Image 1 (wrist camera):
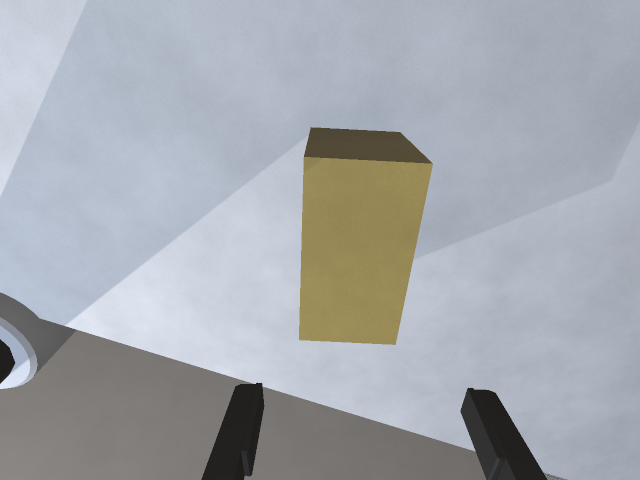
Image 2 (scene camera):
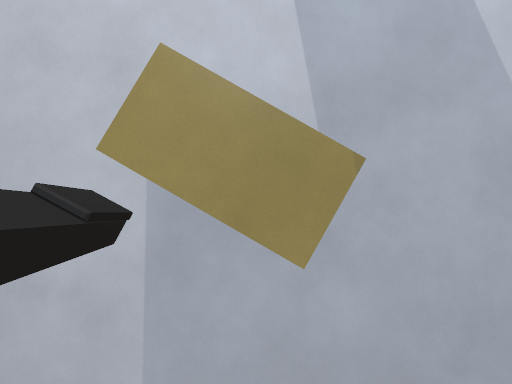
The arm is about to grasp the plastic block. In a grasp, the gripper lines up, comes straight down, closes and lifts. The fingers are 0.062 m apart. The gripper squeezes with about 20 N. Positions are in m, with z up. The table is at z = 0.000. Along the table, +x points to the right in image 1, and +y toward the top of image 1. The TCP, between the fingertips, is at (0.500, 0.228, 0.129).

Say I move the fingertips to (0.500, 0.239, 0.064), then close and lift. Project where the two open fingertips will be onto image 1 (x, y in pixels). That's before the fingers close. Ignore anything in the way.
(285, 257) and (419, 260)

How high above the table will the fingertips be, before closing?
0.064 m

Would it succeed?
Yes.

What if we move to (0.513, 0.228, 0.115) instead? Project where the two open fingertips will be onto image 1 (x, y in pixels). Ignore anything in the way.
(308, 358) and (486, 362)

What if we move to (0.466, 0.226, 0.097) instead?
(192, 326) and (348, 330)
